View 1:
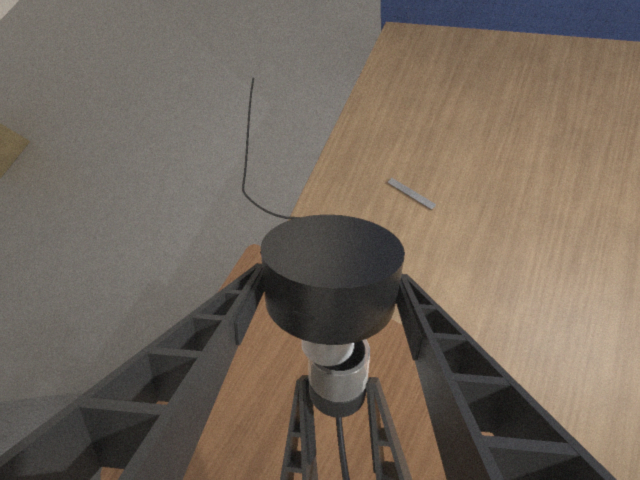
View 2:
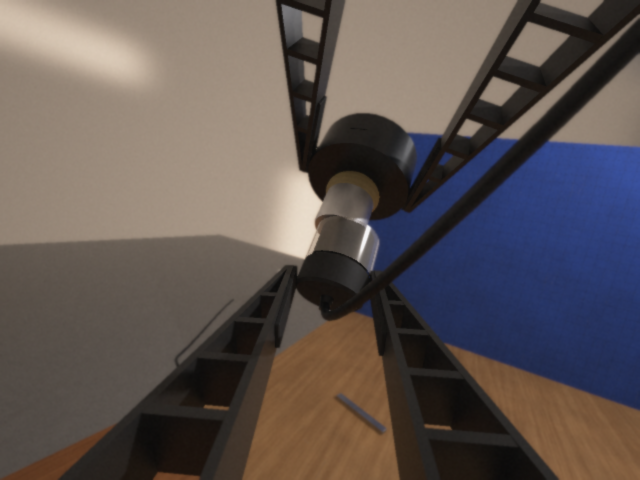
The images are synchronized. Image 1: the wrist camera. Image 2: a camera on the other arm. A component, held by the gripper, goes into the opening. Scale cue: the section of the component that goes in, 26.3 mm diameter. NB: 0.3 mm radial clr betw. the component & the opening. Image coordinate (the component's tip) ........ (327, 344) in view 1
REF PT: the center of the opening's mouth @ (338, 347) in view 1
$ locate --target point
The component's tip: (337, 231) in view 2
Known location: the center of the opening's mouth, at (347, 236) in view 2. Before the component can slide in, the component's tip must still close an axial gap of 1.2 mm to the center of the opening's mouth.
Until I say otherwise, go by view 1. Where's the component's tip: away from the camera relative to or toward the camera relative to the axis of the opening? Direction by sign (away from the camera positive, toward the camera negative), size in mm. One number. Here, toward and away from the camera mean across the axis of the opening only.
1
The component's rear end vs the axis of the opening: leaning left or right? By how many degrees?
right, 2°
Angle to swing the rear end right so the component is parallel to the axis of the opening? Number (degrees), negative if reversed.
-2
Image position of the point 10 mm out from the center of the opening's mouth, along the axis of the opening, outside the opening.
(339, 333)
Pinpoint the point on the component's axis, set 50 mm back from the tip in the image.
(331, 262)
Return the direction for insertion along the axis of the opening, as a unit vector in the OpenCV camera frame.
[0.01, 0.87, 0.49]
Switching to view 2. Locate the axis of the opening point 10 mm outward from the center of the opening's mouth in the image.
(352, 221)
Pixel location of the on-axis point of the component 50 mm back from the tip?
(363, 166)
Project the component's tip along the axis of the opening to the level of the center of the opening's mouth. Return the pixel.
(336, 232)
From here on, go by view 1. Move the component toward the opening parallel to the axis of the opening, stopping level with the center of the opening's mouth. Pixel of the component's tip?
(327, 346)
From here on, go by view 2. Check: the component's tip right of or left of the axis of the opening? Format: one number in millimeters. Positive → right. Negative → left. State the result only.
-6
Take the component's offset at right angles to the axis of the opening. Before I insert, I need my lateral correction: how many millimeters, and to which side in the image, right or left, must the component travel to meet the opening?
6 mm, right
